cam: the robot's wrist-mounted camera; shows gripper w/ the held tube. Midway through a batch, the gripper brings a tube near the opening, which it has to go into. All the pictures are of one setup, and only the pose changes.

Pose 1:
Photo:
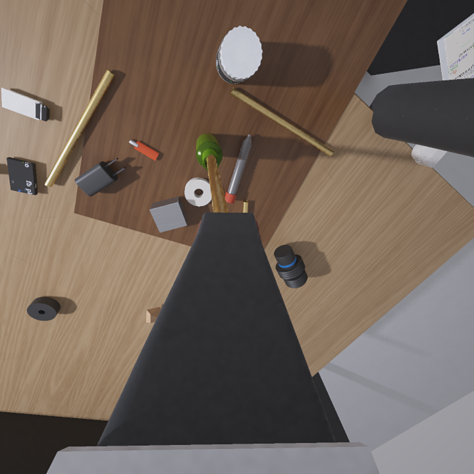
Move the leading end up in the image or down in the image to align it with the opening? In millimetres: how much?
down, 3.4 mm
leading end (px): [211, 159]

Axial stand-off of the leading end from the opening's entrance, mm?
Hard to tell when looking along the axis: probably 0 to 5 mm. A look from the side would help.

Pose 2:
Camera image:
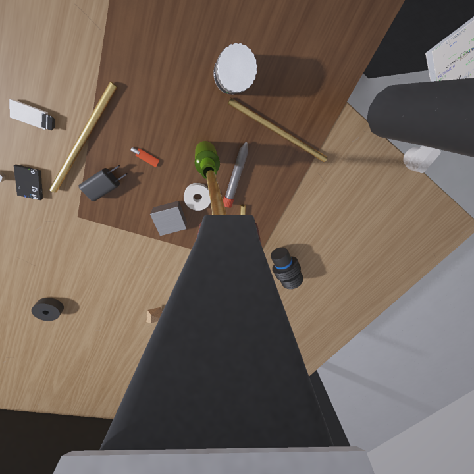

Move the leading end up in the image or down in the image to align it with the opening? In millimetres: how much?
up, 0.1 mm
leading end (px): [210, 174]

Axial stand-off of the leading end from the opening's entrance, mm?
Hard to tell when looking along the axis: probably 0 to 14 mm. A look from the side would help.
